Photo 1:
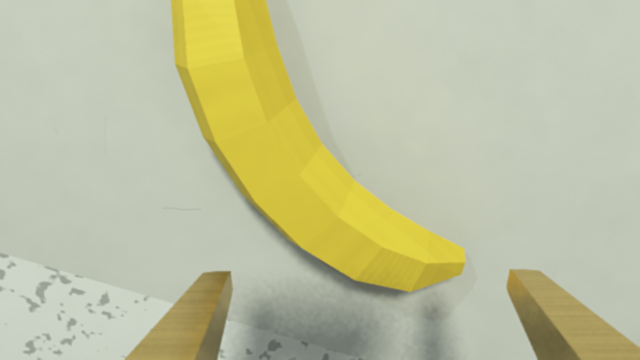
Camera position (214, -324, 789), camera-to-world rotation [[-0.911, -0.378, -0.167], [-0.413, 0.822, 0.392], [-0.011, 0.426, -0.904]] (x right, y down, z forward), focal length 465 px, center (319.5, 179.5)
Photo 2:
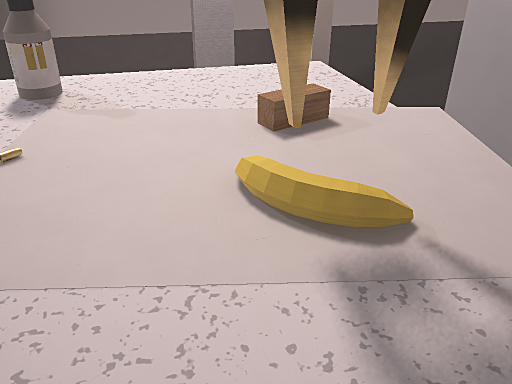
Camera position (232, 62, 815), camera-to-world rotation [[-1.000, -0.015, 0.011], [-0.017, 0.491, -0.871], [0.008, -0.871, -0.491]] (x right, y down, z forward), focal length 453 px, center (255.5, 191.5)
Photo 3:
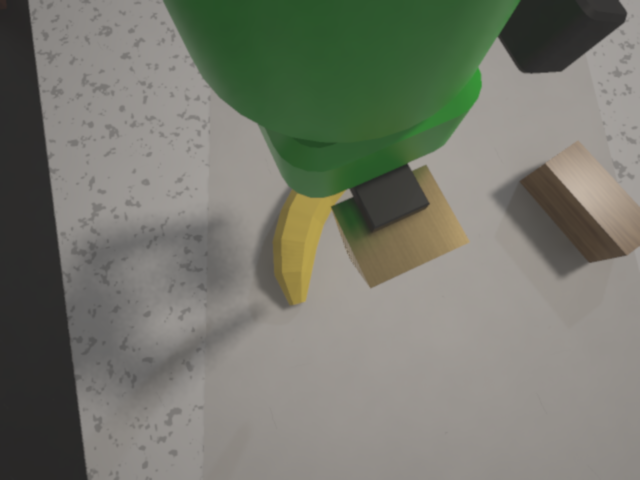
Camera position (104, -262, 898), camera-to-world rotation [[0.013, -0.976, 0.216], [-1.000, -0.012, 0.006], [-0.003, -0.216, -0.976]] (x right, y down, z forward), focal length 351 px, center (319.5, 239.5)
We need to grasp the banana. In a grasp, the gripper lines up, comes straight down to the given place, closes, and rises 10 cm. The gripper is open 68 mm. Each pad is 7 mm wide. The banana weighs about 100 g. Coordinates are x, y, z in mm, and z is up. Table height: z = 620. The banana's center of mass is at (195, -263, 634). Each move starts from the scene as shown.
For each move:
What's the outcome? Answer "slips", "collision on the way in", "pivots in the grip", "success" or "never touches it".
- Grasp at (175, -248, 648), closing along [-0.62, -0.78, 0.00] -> slips
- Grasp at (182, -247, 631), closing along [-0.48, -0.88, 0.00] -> success
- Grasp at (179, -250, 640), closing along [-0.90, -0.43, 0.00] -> slips
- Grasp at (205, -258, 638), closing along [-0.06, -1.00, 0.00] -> slips
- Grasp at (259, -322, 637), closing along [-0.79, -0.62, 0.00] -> never touches it
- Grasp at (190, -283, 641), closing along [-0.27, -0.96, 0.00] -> collision on the way in
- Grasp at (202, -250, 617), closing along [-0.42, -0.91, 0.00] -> collision on the way in
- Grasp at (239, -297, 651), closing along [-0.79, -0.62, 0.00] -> never touches it
